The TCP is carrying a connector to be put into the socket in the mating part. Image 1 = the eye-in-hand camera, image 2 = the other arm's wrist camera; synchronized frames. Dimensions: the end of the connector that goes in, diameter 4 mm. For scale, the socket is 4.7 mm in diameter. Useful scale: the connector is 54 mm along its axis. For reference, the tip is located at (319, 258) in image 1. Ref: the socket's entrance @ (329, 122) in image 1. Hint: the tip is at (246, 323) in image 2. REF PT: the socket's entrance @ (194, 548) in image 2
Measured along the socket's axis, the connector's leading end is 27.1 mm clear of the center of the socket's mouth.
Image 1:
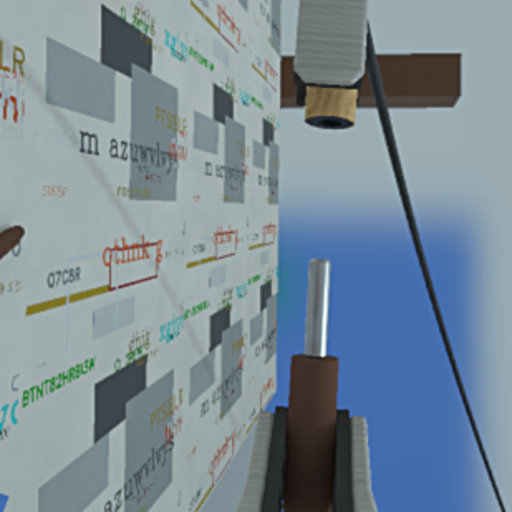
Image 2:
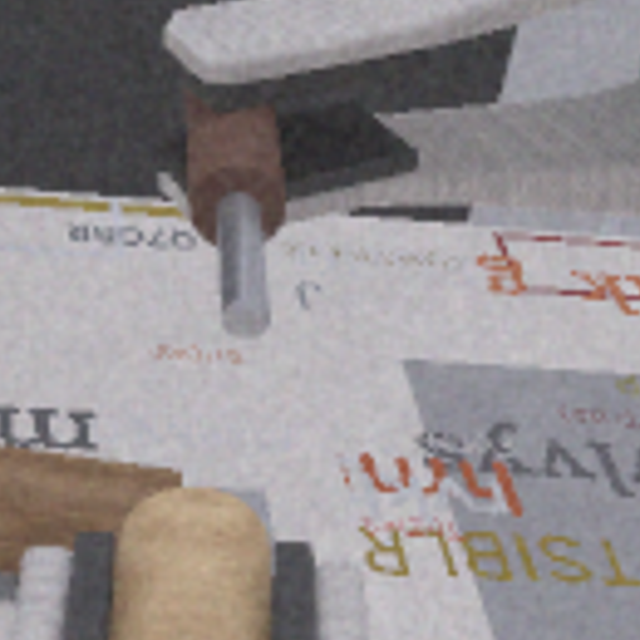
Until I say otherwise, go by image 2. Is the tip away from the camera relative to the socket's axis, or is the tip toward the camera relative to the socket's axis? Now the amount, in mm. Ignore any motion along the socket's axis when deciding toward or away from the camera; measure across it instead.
away, 0.1 mm
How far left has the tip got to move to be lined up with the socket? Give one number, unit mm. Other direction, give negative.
3.3
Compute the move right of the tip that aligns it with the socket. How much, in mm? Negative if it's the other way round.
-3.3
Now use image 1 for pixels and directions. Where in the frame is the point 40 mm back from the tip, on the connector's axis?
(308, 482)
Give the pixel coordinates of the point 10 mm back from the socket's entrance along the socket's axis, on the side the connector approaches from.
(326, 172)
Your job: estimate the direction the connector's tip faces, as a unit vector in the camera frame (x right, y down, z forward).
[0.05, -0.99, 0.10]
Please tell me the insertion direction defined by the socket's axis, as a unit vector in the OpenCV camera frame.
[0.07, -0.99, 0.15]
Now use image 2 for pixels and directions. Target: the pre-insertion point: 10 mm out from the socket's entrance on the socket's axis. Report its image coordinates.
(198, 454)
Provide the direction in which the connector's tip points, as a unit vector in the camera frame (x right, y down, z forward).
[0.02, 0.38, -0.92]
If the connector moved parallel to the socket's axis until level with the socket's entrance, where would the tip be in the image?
(244, 551)
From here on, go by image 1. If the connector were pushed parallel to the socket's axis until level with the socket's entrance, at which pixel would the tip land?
(329, 118)
